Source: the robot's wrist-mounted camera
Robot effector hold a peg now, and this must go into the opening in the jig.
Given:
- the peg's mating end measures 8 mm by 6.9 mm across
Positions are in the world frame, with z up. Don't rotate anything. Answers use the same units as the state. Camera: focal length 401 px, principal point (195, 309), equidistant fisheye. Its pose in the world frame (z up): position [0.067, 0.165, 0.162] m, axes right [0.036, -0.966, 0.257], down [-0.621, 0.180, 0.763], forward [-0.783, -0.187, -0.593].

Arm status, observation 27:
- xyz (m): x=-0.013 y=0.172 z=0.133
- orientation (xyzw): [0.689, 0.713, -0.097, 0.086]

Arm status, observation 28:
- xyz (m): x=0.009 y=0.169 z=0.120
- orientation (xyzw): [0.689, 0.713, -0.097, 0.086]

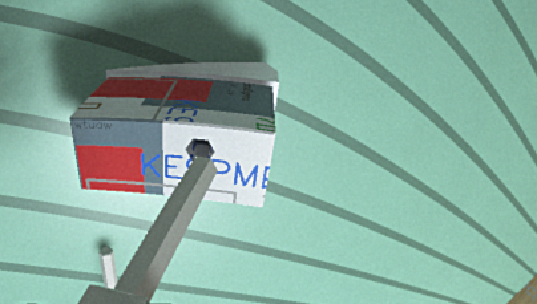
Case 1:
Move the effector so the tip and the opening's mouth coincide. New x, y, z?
x=0.005 y=0.166 z=0.104
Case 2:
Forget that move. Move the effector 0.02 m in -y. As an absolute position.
x=0.009 y=0.149 z=0.120
